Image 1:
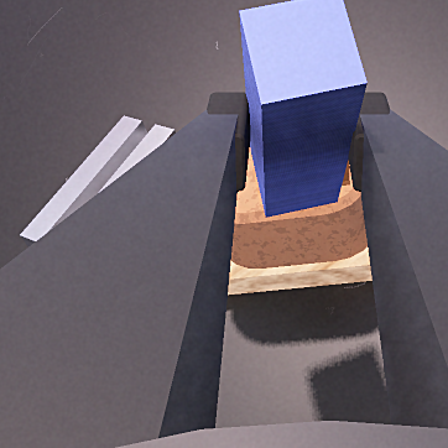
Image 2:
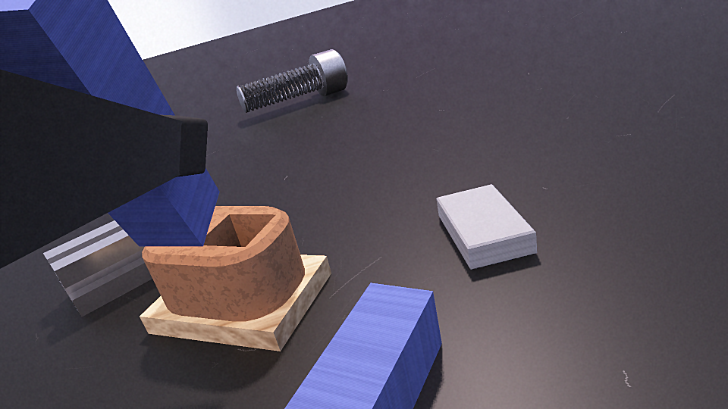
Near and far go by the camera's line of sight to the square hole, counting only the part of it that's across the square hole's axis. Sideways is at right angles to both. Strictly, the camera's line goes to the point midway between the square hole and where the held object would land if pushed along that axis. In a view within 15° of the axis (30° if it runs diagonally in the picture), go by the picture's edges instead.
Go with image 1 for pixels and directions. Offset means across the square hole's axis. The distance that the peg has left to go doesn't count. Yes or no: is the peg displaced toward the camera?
Yes
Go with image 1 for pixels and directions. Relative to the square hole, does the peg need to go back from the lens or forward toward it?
Back from the lens, 14 mm.
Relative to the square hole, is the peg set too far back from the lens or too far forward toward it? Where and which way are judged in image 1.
Too far forward toward the lens, 14 mm.
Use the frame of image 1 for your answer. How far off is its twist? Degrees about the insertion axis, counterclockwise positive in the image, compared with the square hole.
+12
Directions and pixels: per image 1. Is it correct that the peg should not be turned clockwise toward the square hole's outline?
No
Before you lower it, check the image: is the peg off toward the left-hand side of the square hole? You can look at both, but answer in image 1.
Yes
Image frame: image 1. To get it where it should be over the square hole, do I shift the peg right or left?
right
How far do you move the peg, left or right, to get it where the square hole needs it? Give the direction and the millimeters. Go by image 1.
6 mm right
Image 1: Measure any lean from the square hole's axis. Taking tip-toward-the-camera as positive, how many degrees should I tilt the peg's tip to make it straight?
26 degrees
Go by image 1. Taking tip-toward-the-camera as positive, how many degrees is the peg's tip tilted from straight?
-26 degrees
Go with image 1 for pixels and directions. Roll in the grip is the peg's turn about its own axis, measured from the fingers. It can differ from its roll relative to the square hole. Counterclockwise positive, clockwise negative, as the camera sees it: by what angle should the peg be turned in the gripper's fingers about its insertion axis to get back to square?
-13°
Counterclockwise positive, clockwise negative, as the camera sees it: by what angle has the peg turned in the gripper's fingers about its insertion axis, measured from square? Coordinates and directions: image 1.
13°
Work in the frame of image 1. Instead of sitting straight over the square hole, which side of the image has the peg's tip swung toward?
Left
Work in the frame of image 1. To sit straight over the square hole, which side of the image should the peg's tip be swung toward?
Right
